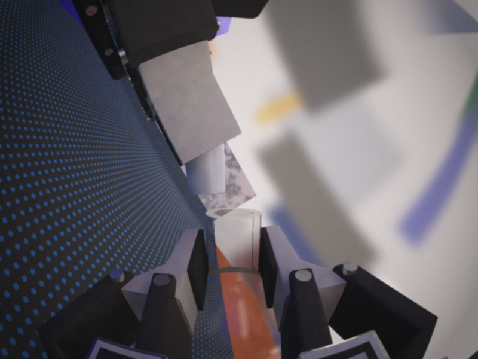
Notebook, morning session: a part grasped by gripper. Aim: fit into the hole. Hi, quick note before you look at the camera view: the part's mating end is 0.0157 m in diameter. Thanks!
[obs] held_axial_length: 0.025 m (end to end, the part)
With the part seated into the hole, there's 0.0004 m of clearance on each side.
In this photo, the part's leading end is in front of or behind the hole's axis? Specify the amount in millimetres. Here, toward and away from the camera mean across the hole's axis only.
in front, 2.4 mm
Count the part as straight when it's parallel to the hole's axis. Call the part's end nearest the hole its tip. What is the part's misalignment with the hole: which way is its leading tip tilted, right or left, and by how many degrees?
Right, 5 degrees
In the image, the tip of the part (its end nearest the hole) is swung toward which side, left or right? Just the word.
right
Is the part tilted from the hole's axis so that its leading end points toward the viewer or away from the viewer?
toward
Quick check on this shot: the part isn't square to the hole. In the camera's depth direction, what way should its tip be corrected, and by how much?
Away from the camera, 3°
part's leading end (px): [207, 193]
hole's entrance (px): [233, 212]
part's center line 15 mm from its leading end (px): [204, 155]
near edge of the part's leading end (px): [206, 194]
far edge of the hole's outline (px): [232, 208]
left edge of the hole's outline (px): [213, 212]
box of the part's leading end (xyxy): [190, 191, 224, 195]
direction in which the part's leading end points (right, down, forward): [0.10, 1.00, -0.01]
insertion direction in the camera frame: [0.00, 1.00, 0.04]
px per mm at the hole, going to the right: 2.4
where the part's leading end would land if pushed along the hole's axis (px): [207, 214]
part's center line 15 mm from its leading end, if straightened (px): [207, 154]
